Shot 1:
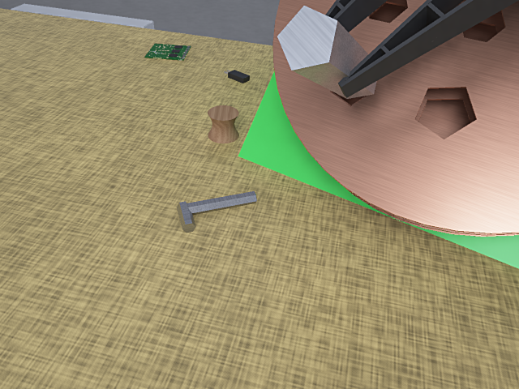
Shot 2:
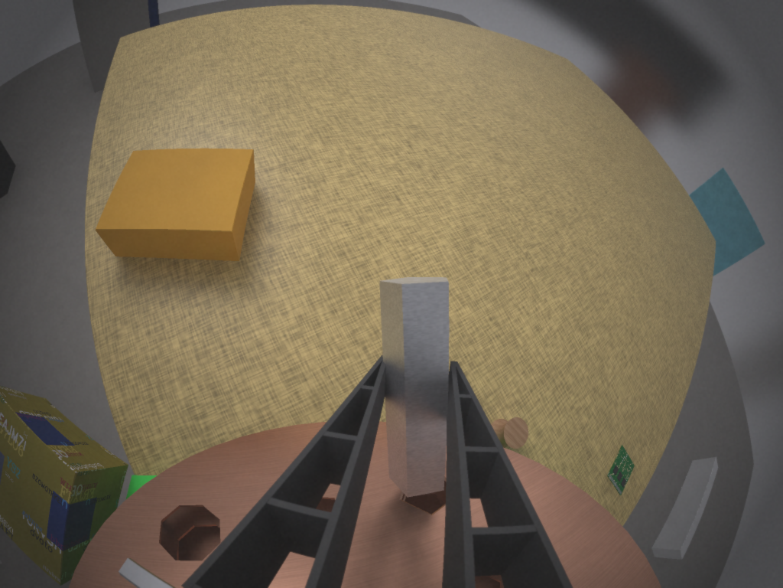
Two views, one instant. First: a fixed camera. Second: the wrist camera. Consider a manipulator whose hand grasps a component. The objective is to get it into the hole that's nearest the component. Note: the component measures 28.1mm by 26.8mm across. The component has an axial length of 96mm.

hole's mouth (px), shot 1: [352, 84]
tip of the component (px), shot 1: [358, 78]
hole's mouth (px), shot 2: [427, 490]
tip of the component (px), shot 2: [419, 478]
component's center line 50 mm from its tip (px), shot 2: [419, 389]
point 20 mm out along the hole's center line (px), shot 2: [432, 468]
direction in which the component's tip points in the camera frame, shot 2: [0.04, 0.99, 0.13]
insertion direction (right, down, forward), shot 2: [-0.04, 0.94, 0.34]
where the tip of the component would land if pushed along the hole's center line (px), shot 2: [416, 494]
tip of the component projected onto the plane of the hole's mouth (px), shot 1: [361, 86]

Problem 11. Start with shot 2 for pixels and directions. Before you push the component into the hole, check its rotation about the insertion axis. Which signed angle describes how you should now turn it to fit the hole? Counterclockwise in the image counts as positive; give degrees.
+28°

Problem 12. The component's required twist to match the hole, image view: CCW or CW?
CCW

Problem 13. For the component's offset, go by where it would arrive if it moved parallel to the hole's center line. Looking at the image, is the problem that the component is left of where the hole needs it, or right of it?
It's left of it.

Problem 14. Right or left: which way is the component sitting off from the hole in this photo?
left

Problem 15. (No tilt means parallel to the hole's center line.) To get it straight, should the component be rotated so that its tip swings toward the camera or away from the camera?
Away from the camera

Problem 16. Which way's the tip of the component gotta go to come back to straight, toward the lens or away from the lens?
Away

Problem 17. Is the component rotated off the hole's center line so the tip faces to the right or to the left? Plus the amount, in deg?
right, 7°

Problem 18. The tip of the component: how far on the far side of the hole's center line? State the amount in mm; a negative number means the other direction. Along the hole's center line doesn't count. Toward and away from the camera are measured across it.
-4

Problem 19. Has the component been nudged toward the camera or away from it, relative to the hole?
Toward it

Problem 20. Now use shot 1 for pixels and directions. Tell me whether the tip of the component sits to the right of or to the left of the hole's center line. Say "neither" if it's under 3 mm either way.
right

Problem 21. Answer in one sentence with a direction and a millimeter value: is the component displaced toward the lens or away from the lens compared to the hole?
It is displaced 4 mm toward the lens.

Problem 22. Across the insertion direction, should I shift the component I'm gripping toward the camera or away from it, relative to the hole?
I should shift it away from the camera.

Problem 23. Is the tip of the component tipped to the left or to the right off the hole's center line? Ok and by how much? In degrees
right, 9°
